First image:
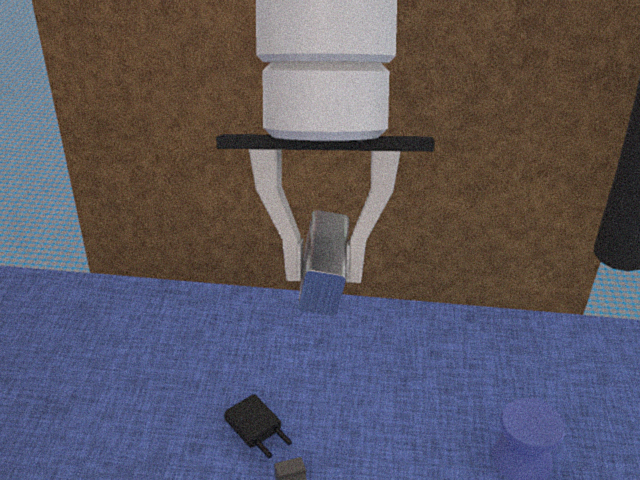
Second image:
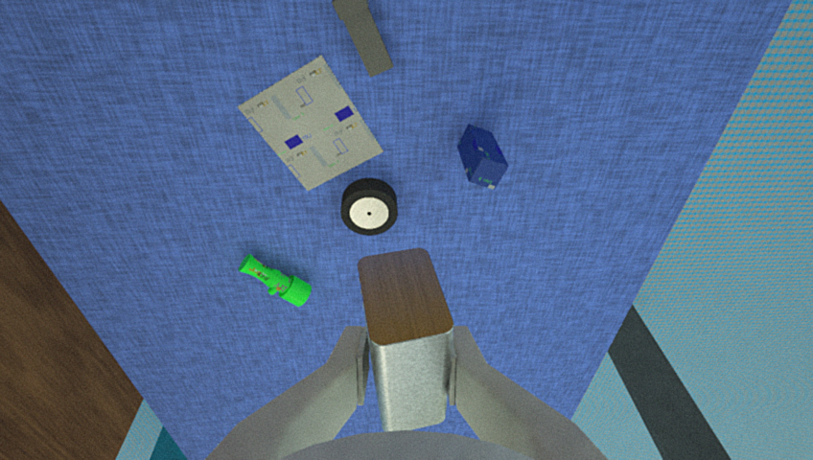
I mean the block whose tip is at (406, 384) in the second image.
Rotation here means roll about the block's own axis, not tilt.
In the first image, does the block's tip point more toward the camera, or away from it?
Toward
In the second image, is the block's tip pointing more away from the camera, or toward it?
Away
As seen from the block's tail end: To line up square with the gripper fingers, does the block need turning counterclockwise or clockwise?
Clockwise
